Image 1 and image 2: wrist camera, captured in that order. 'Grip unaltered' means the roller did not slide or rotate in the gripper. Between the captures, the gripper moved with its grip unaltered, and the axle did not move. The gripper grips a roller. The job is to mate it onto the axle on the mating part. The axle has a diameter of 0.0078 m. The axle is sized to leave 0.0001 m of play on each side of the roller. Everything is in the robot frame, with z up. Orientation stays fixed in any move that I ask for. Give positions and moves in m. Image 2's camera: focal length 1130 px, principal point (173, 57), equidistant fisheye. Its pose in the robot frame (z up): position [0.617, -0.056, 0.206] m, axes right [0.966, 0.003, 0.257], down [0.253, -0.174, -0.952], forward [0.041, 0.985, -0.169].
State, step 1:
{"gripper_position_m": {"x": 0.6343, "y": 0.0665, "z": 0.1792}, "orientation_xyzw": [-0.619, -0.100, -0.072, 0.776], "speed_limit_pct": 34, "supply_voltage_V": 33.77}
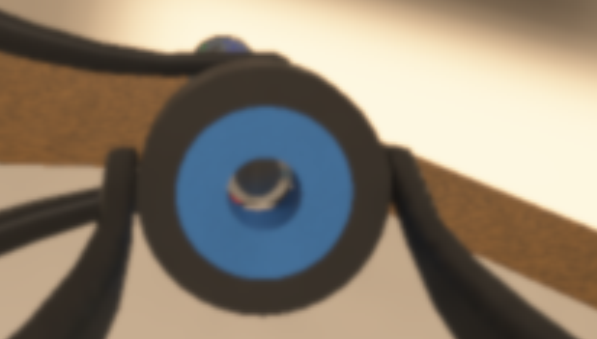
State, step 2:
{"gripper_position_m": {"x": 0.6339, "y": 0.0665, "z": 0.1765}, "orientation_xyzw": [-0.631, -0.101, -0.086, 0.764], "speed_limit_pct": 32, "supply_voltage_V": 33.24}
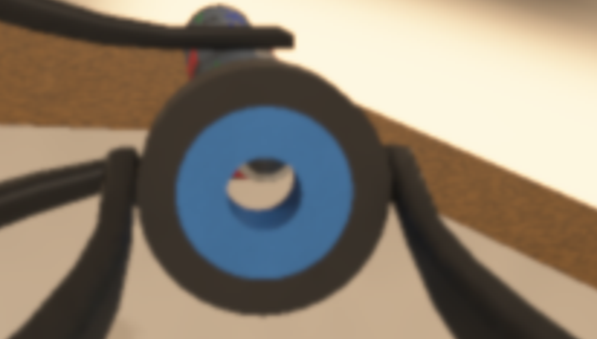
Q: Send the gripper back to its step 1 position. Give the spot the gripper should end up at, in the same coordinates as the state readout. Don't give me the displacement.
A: {"x": 0.6343, "y": 0.0665, "z": 0.1792}
